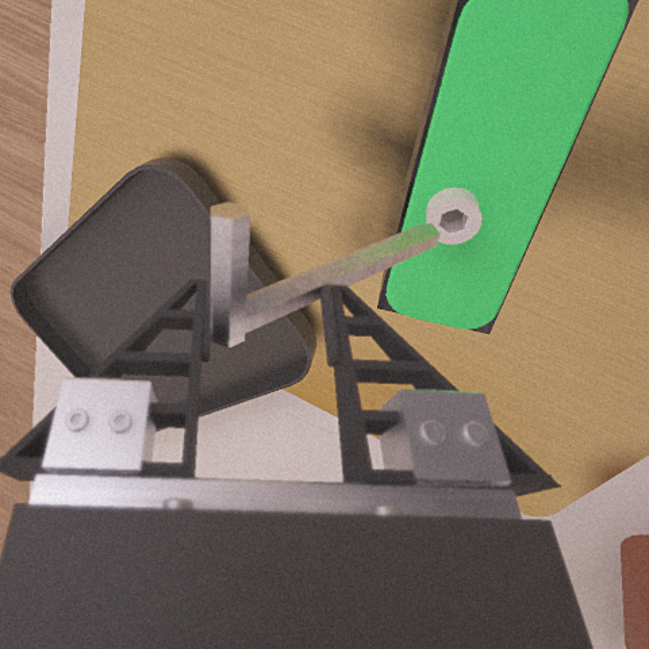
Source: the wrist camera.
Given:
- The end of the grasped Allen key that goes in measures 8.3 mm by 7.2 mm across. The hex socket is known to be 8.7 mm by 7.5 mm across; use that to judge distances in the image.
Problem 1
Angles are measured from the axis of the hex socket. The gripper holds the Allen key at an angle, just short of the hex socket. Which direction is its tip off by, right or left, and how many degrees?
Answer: Right, 32 degrees

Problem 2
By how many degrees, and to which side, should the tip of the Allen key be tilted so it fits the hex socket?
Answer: 32° to the left

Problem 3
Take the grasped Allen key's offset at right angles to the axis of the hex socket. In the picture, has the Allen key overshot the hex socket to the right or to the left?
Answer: It has overshot to the left.

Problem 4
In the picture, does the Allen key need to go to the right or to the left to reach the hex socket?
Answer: It needs to go to the right.

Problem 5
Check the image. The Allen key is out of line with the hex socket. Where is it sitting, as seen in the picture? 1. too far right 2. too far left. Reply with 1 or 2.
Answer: 2
